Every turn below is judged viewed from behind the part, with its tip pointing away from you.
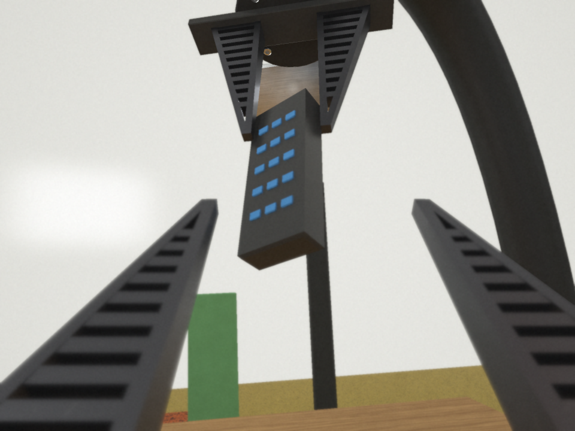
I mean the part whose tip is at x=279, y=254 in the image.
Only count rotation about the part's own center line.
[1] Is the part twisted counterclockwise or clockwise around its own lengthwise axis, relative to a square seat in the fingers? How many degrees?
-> 27 degrees clockwise
